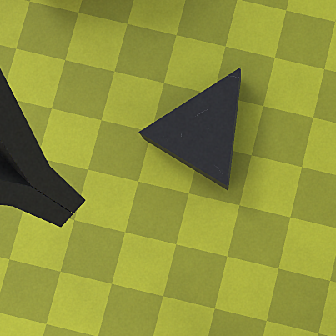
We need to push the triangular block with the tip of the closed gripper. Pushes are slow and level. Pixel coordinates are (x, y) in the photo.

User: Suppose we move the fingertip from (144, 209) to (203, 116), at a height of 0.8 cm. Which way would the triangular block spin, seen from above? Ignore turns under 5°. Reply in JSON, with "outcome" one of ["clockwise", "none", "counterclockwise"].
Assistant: {"outcome": "clockwise"}
